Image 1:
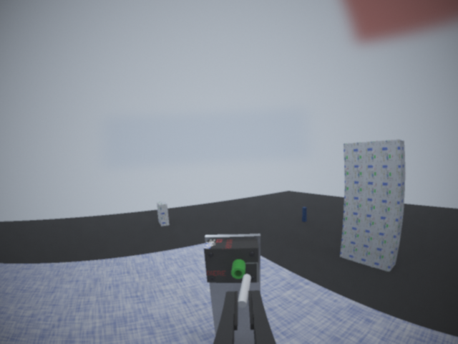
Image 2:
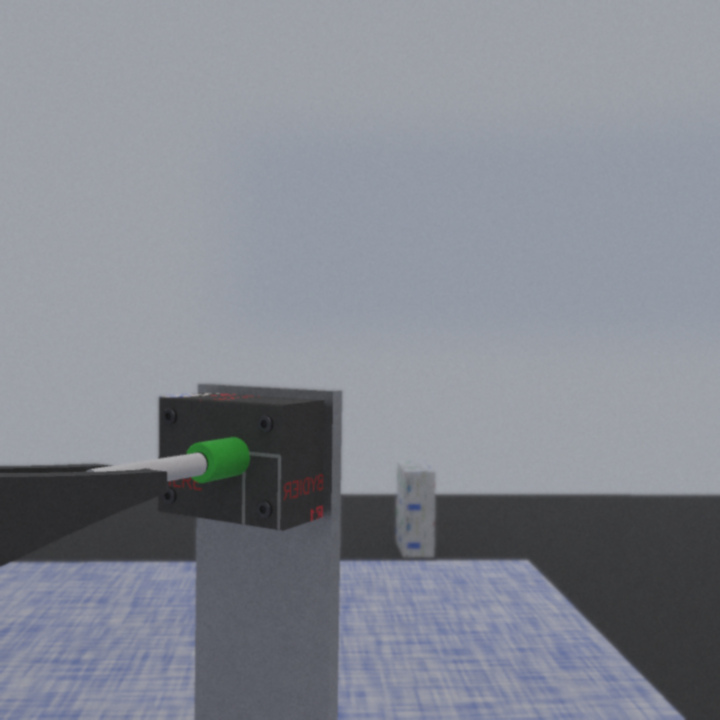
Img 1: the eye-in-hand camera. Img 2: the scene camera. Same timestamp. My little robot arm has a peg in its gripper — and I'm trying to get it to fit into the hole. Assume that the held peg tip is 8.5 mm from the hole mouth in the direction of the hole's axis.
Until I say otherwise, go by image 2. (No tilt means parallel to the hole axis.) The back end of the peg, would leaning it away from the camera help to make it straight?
No
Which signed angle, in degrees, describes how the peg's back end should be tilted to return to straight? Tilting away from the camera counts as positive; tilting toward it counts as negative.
-5°
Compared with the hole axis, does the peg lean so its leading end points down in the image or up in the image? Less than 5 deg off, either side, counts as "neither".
neither
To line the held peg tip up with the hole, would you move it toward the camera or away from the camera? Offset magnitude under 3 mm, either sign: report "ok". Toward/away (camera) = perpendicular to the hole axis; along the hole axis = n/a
Away
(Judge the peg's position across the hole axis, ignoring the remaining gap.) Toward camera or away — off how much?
7.0 mm toward the camera.
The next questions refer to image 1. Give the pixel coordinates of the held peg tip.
[247, 277]
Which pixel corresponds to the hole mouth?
[238, 273]
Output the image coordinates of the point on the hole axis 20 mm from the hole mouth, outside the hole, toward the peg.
[236, 287]
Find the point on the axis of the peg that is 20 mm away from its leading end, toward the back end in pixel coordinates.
[244, 292]
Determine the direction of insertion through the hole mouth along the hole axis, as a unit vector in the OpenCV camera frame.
[0.08, -0.05, 1.00]
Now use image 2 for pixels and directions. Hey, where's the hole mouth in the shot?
[199, 463]
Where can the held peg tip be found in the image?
[198, 464]
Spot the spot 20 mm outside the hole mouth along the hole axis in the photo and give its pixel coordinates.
[145, 473]
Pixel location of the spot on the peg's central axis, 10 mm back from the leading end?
[168, 469]
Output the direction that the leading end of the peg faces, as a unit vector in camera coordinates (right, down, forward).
[0.56, -0.02, 0.83]
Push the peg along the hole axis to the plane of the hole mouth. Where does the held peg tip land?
[220, 460]
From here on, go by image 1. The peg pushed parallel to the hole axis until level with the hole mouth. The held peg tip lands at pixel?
[247, 271]
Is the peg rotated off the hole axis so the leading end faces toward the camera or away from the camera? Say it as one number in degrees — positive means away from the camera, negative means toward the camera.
-1
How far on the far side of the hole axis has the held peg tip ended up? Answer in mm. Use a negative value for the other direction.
-1.8
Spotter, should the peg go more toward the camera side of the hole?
No
